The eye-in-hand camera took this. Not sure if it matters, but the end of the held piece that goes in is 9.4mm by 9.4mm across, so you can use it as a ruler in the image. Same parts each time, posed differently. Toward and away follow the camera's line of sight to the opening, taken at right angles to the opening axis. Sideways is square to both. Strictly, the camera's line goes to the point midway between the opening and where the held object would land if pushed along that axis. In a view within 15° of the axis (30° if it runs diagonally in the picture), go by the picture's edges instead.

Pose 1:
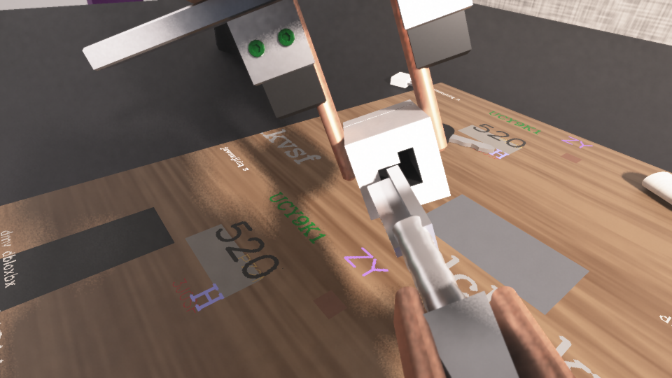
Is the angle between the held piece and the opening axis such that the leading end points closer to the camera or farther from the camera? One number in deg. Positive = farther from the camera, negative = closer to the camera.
-18

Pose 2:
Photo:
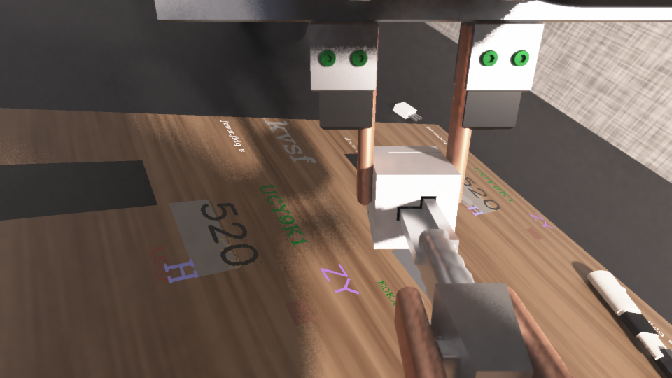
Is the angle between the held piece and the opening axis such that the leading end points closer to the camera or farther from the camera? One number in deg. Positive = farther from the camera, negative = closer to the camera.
0

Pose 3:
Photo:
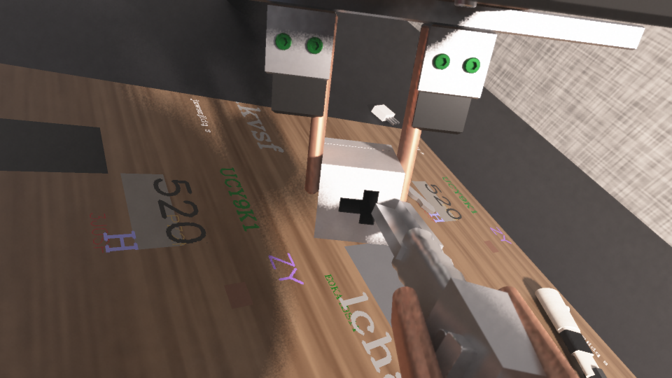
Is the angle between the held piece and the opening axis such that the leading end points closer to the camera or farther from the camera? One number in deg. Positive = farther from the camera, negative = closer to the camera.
-3

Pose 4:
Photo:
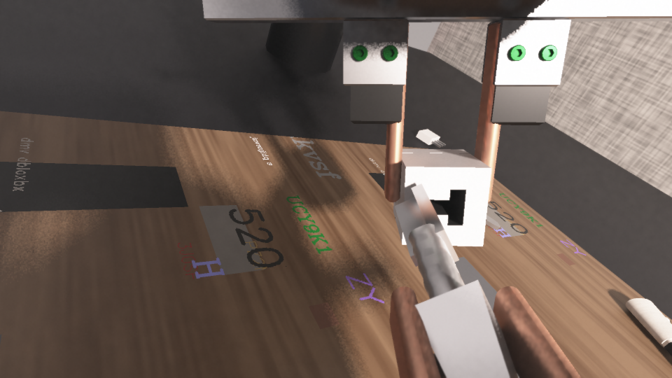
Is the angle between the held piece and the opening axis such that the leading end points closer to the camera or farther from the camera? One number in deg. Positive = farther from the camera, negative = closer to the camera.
-12
